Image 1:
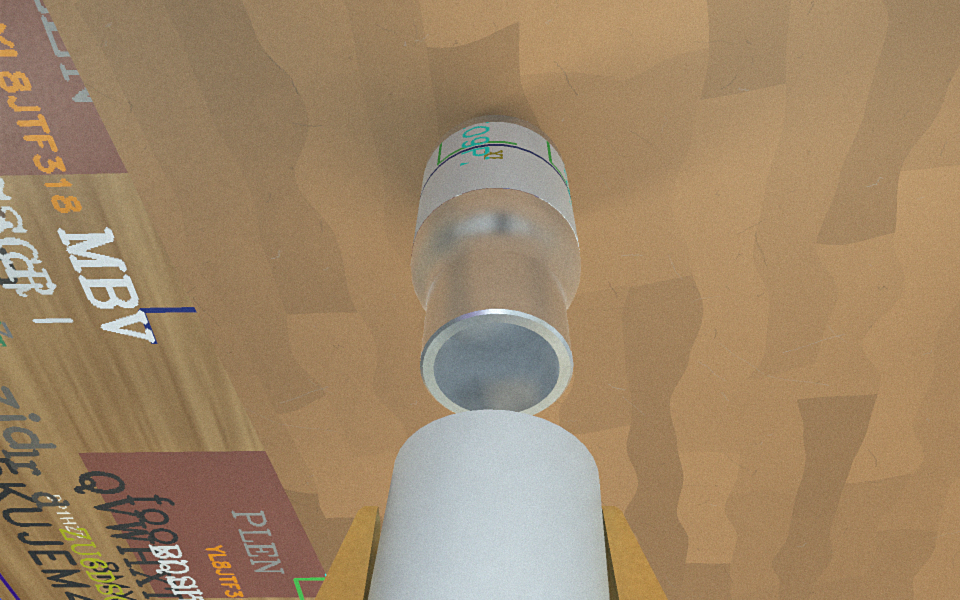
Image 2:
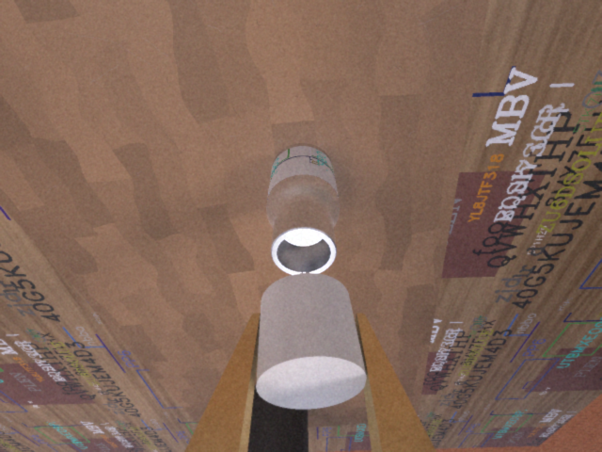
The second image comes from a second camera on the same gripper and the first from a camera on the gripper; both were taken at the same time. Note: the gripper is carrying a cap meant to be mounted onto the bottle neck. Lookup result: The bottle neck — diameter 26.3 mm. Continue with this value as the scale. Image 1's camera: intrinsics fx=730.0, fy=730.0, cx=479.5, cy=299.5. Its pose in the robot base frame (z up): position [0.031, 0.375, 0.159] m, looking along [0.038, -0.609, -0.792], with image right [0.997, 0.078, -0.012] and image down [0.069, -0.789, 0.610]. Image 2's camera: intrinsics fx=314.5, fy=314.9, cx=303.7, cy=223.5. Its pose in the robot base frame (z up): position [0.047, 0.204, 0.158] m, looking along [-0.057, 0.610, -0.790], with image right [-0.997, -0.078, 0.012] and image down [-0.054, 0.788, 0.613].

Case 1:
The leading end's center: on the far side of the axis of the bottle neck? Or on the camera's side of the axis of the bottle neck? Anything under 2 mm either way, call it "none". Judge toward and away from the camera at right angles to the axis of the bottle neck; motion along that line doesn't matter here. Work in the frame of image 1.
none

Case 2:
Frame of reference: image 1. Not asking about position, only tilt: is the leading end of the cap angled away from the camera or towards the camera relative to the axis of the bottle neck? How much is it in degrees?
0 degrees

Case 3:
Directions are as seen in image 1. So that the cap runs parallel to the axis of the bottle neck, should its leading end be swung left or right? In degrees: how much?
Left, 3 degrees

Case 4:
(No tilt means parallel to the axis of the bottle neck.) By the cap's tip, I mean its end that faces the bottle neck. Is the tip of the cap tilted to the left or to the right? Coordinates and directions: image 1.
The tip is tilted to the right.
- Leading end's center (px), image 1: [495, 480]
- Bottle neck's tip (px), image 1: [496, 371]
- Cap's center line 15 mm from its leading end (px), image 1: [490, 573]
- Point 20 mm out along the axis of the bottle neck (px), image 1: [497, 463]
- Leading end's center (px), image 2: [305, 302]
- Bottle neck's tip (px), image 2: [303, 253]
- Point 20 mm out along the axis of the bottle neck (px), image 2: [304, 293]
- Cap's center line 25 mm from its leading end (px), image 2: [311, 376]
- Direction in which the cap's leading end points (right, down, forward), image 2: [-0.06, -0.62, 0.78]
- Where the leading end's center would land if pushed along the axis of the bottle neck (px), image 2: [304, 254]
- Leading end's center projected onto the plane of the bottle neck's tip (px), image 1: [495, 369]
